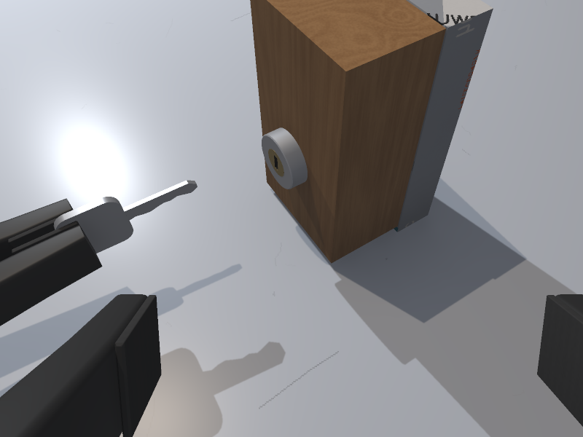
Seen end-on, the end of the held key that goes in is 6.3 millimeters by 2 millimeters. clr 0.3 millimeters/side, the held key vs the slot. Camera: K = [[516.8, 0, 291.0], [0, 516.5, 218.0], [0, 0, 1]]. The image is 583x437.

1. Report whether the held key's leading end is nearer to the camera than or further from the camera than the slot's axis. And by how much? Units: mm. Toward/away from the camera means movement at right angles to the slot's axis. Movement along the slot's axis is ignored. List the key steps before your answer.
Leading end at [196, 183], slot at [276, 162]
Gap along the axis ≈ 32.2 mm
Pushed straight in, it lands at [266, 151]
Its miss has a component of 4.1 px further from the camera
Scale that way ≈ 0.78 px/mm
Offset = 4.1 / 0.78 = 5.3 mm
=> Further, 5.3 mm
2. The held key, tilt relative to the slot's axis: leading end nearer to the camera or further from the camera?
Nearer
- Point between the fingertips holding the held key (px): [84, 232]
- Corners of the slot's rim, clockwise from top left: [274, 154], [277, 158], [278, 170], [274, 166]
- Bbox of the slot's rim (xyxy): [274, 154, 278, 170]
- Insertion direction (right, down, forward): [0.85, -0.44, 0.30]
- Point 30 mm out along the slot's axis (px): [209, 193]
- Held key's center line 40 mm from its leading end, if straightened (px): [99, 228]
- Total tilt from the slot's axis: 4 degrees
